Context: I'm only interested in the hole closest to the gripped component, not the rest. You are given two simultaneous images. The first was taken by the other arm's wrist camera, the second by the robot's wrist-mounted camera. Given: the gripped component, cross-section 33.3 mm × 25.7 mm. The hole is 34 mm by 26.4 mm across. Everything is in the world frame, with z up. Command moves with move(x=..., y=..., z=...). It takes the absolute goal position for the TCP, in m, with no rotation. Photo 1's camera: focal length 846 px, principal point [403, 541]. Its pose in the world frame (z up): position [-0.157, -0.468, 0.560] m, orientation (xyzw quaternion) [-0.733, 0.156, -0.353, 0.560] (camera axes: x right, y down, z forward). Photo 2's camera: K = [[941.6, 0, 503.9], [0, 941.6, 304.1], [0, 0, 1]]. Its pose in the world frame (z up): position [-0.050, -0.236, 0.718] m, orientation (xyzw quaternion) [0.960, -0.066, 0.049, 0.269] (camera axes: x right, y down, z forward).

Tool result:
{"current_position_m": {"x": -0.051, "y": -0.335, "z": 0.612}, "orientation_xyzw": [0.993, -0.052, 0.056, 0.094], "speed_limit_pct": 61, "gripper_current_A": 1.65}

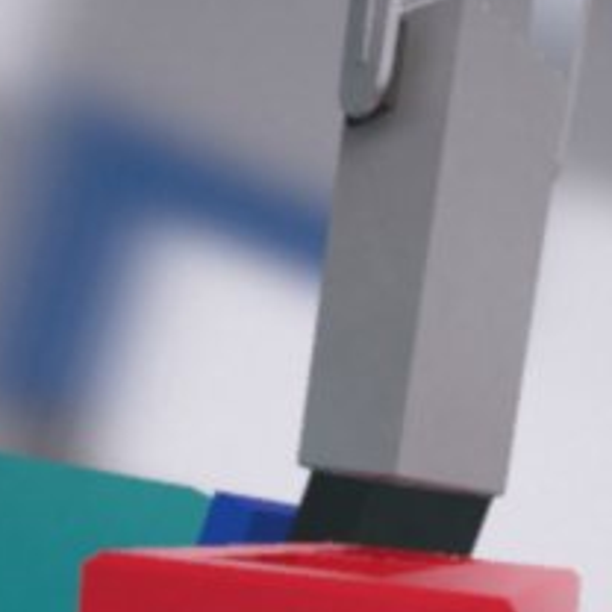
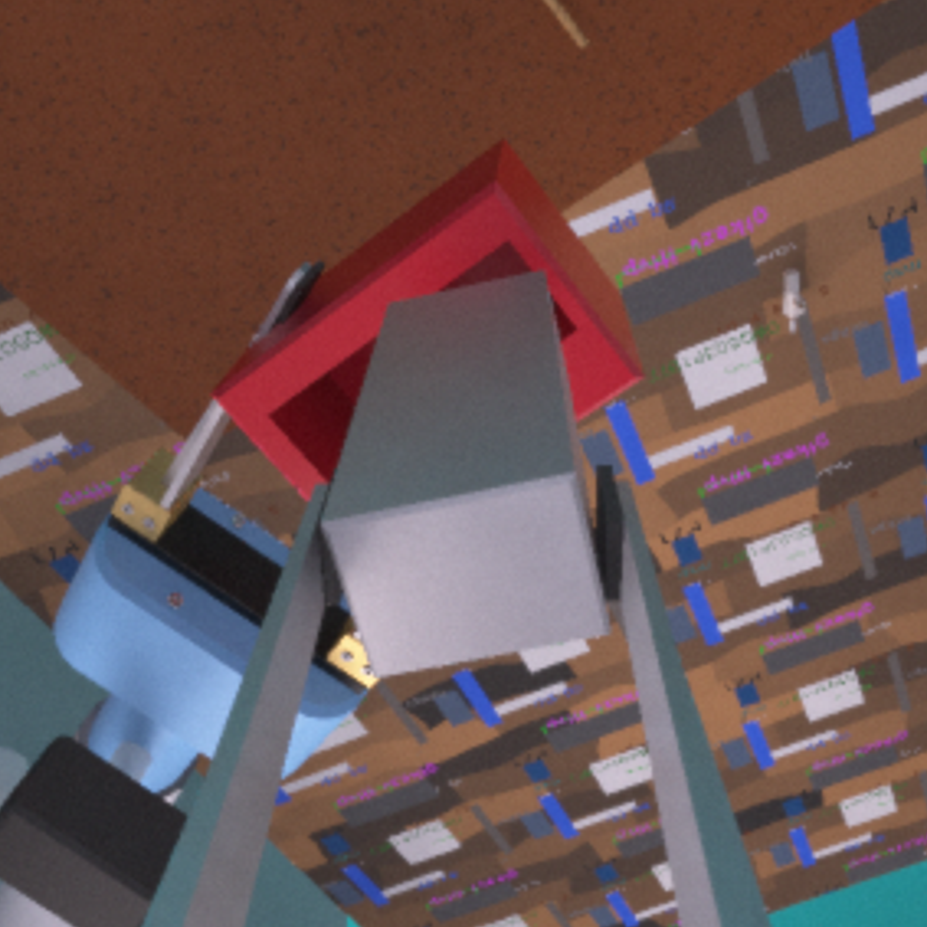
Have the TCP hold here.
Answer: move(x=-0.051, y=-0.335, z=0.612)

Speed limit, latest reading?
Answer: 61%
